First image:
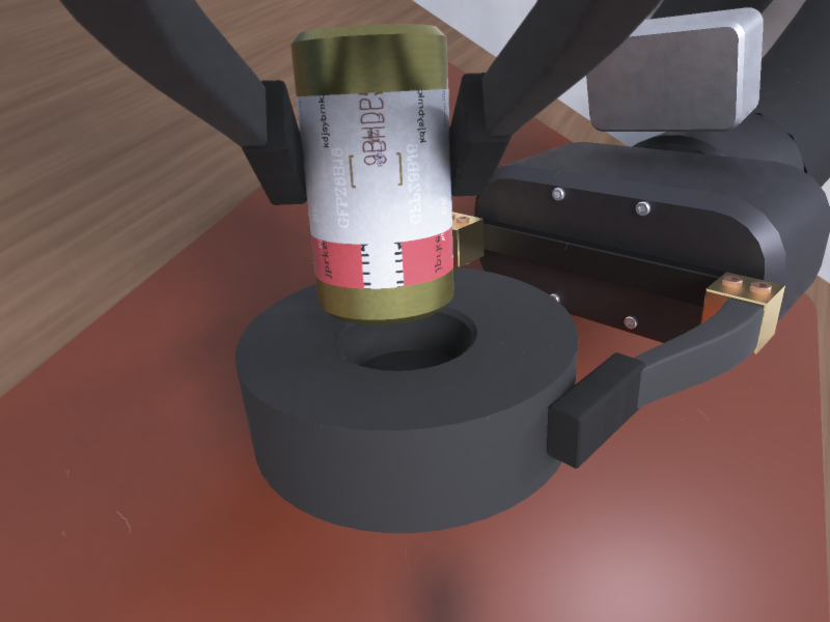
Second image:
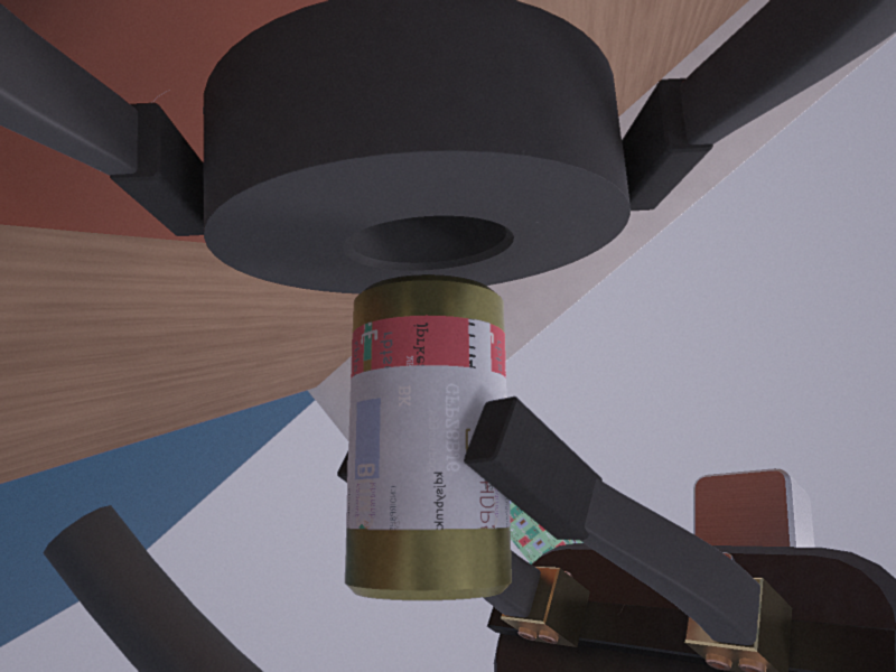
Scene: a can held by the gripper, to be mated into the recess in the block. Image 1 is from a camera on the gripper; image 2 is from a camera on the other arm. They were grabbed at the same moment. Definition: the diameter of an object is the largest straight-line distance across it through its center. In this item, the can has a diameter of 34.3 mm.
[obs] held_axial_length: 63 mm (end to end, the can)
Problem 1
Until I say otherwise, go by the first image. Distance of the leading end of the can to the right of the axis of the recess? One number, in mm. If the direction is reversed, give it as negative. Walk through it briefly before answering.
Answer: Leading end at (386, 303), recess at (405, 333)
Gap along the axis ≈ 10.5 mm
Pushed straight in, it lands at (389, 339)
Its miss has a component of 15.7 px to the left
Scale that way ≈ 3.78 px/mm
Offset = 15.7 / 3.78 = 4.2 mm
Answer: -4.2

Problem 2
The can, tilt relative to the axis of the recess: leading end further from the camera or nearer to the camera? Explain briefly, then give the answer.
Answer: If it were straight, the can would be seen about 65° from end-on
It's seen about 71° from end-on
Its back end leans 71 - 65 = 6° further from the camera, so its leading end points nearer to the camera
Answer: Nearer

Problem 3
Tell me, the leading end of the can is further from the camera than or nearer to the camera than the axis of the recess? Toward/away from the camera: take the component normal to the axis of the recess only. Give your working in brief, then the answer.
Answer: The first image: leading end at (386, 303), recess at (405, 333)
The second image: leading end at (428, 297), recess at (428, 246)
Let g be the gap along the axis, d the offset away from the first image's camera, and s the offset to the right in the first image
s ≈ -4.2 mm
In the first image it looks 7.9 mm out along the axis: 0.88 g + 0.47 d + 0.01 s = 7.9
In the second image it looks -0.8 mm across the axis (right is positive): -0.72 d + 0.69 s = -0.8
Solving: g = 10.6 mm, d = -2.9 mm
Answer: Nearer

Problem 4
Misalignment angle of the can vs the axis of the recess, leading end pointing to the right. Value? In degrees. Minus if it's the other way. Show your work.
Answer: Leading end at (386, 303)
50 mm back along its center line: (372, 95)
If it were straight, that would be at (369, 97)
The difference has a component of 3.1 px to the right
At about 4.48 px/mm, that's 3.1 / 4.48 = 0.7 mm
Its back end leans asin(0.7 / 50) = 1° that way, so its leading end points to the left
Answer: -1
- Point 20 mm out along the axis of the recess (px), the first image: (400, 263)
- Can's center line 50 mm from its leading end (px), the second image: (428, 523)
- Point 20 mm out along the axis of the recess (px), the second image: (434, 333)
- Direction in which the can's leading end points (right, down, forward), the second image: [-0.01, -0.97, 0.26]
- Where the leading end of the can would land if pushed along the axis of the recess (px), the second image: (425, 253)

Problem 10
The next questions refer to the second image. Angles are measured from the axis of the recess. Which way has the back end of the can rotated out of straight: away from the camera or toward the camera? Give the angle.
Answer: Toward the camera, 5°

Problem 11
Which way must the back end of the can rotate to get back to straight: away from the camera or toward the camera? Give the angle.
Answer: Away from the camera, 5°
